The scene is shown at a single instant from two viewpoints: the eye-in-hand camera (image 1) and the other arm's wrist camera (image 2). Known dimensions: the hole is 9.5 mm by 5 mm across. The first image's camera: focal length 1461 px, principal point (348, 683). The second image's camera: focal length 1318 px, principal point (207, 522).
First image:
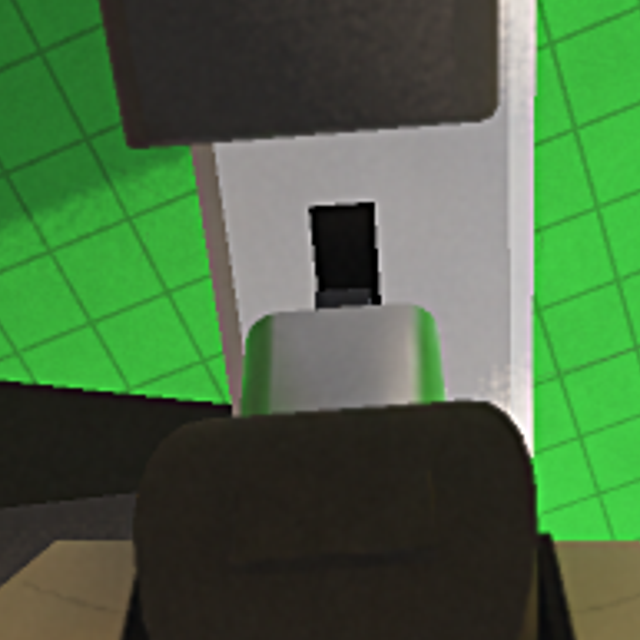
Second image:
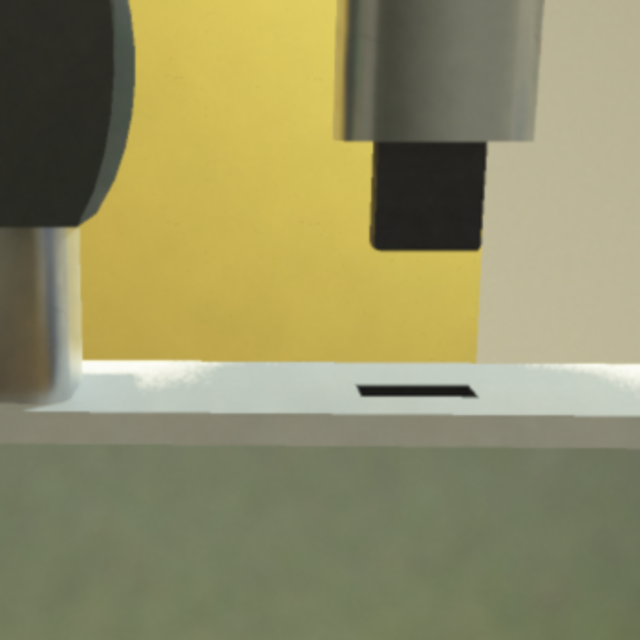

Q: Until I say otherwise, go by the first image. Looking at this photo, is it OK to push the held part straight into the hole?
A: Yes. It's lined up and straight, so guide it straight in.
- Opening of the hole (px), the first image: (346, 261)
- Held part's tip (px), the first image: (347, 339)
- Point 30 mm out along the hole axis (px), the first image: (347, 491)
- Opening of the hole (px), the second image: (415, 390)
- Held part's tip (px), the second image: (423, 249)
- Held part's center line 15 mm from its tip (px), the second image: (433, 49)
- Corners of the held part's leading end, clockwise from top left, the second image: (371, 246), (470, 247), (478, 251), (376, 250)
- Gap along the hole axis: 11.5 mm
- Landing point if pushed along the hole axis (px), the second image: (416, 390)
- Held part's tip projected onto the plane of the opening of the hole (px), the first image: (346, 262)
